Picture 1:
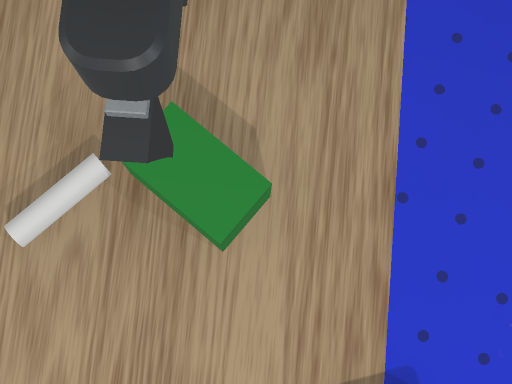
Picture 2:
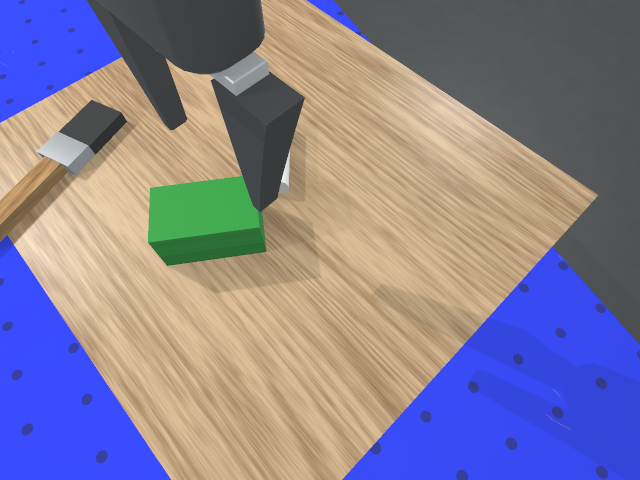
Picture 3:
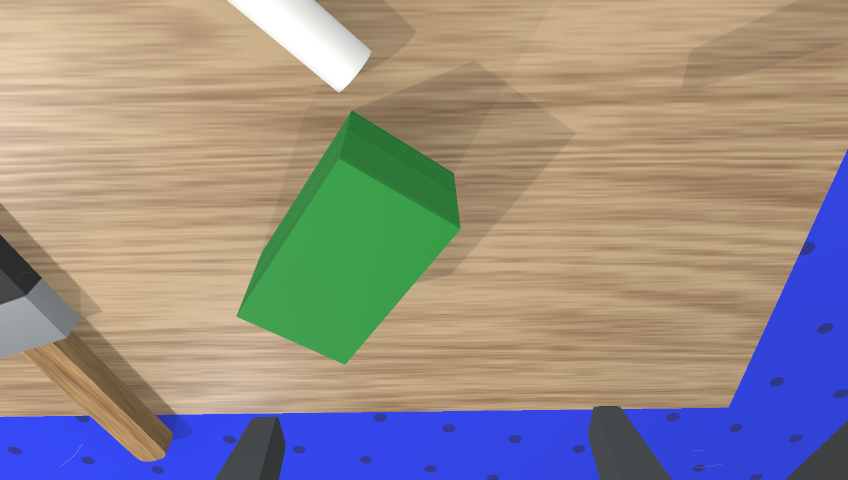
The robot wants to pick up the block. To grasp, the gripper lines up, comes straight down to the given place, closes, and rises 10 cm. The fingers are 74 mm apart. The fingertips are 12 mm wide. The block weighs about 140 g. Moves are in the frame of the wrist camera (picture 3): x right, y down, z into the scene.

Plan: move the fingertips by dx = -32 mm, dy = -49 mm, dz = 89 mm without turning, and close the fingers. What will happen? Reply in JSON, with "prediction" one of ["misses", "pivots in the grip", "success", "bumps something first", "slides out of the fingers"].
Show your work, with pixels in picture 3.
Open fingertips: (257, 231) and (442, 225)
Their height above the table: 12 mm
Way in: clear.
The fingers overlap it by 29 mm from their tips.
Width at the pads: 67 mm
Once gripped, the pads press on it about 20° from head-on.
Weight: about 140 g
Center of mass: (348, 242), 2 mm horizontally from the middle of where it's gripped
The pads can hold that.
Answer: {"prediction": "success"}

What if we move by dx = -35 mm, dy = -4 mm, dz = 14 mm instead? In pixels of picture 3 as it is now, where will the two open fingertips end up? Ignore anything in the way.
(162, 397) and (440, 388)

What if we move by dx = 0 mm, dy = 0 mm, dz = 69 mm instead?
(330, 364) and (533, 357)
